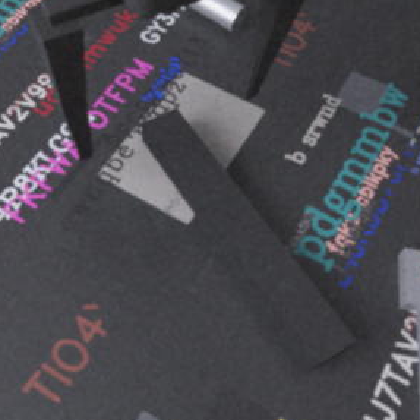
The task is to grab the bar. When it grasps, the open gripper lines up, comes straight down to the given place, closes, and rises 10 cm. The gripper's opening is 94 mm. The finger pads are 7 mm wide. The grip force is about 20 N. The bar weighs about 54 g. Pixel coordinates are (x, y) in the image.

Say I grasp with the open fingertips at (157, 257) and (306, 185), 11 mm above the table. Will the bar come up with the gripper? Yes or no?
Yes
